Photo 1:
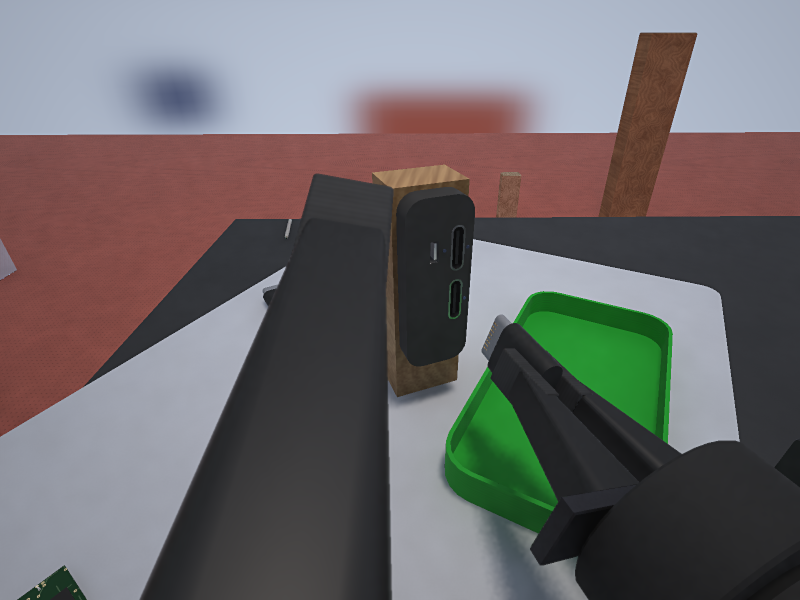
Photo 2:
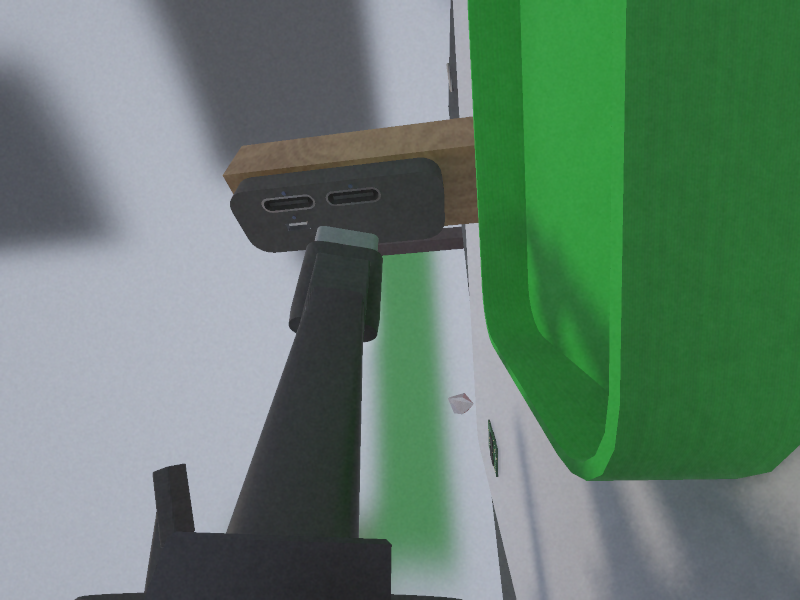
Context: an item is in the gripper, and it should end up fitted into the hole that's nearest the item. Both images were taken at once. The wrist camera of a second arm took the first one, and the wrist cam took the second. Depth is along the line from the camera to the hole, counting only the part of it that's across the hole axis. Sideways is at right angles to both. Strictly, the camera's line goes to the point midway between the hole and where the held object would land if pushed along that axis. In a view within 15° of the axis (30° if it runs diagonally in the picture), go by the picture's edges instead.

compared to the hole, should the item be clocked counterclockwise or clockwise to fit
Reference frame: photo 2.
counterclockwise
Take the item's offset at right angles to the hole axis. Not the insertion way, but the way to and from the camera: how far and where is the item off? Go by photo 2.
5.4 mm too close to the camera
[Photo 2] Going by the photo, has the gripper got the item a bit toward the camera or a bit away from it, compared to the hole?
A bit toward the camera, 5.4 mm.
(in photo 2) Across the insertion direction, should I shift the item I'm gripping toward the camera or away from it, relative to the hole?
I should shift it away from the camera.
